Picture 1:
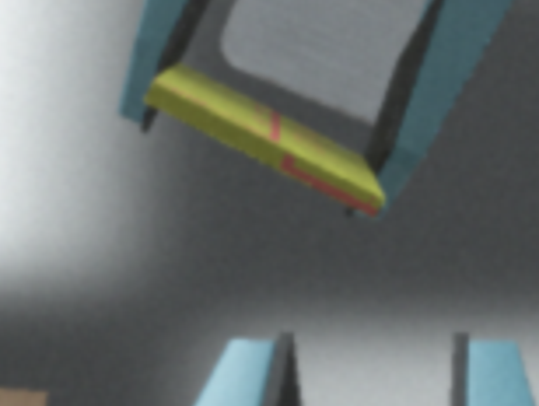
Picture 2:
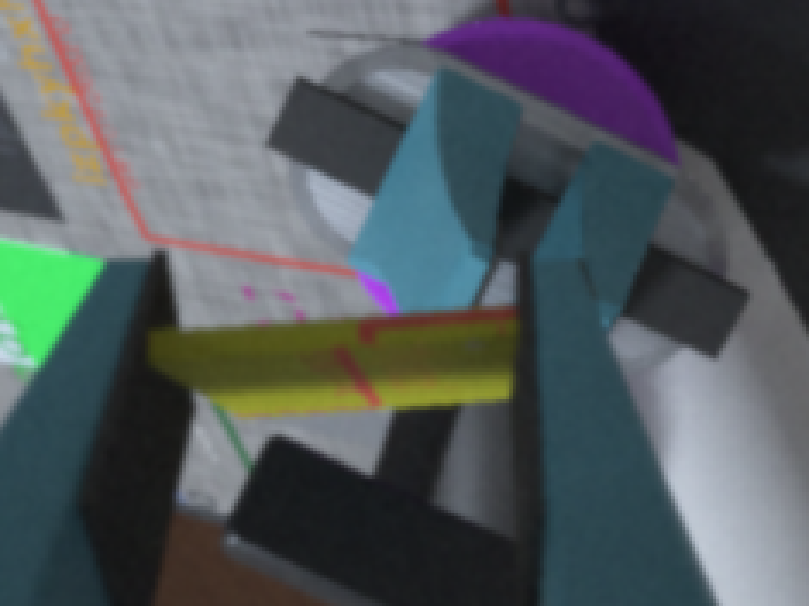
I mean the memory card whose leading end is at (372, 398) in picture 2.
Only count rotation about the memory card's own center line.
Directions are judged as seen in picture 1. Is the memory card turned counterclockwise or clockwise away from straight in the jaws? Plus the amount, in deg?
clockwise, 5 deg
